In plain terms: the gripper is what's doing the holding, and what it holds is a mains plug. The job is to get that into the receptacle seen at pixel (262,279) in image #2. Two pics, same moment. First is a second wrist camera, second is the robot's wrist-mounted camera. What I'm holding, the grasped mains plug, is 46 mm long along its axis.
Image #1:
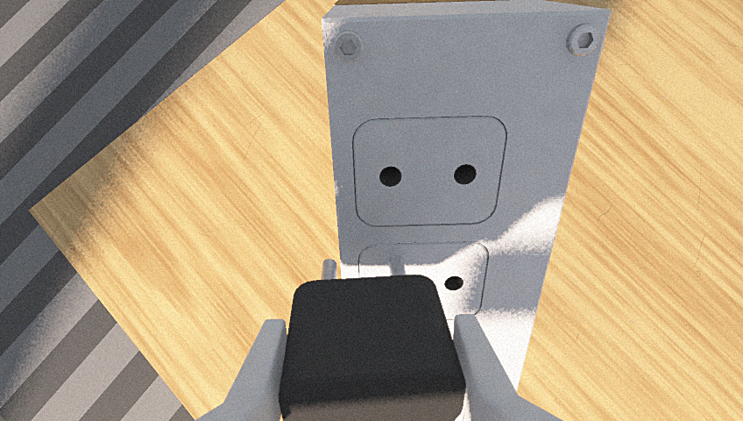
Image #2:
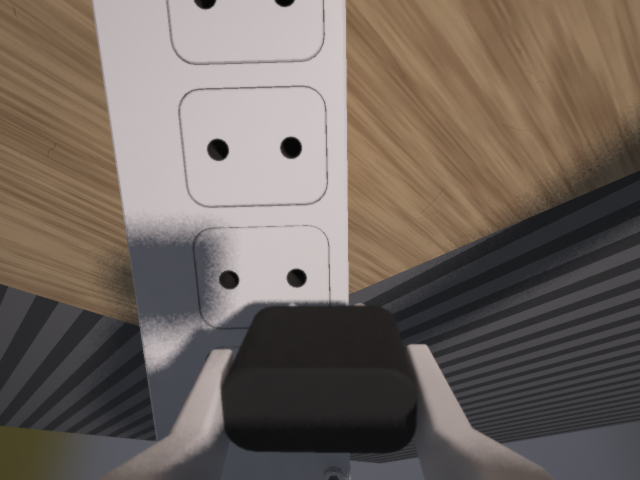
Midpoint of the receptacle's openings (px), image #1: (422, 284)
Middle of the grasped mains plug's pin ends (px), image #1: (362, 261)
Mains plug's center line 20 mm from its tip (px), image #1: (366, 311)
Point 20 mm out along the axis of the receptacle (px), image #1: (431, 335)
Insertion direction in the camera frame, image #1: [-0.01, -0.51, 0.86]
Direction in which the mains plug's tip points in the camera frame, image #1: [-0.06, -0.50, 0.86]
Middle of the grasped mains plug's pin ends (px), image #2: (326, 309)
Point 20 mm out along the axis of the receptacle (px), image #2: (252, 307)
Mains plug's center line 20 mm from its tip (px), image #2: (323, 344)
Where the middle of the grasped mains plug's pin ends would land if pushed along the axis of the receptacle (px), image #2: (326, 308)
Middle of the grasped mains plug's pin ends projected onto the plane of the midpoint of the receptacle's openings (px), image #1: (362, 260)
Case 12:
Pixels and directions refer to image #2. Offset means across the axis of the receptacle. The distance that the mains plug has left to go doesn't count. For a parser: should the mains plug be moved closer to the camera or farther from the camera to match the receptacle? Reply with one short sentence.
It should be moved closer to the camera.
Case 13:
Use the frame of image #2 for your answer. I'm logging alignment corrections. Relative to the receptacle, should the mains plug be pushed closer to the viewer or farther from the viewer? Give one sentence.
It should be pushed closer to the viewer.
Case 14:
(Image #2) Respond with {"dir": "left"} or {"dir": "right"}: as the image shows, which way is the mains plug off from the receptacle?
{"dir": "right"}
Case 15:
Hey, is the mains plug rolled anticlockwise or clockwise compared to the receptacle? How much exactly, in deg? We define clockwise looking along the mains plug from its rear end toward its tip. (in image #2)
0 degrees
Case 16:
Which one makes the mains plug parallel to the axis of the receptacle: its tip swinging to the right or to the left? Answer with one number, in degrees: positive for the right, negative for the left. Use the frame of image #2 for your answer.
-3
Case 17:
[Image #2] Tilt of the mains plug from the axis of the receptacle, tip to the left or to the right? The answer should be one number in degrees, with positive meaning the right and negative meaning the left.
3
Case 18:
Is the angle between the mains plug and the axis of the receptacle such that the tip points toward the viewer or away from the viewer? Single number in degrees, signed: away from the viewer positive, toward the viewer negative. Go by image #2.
-1
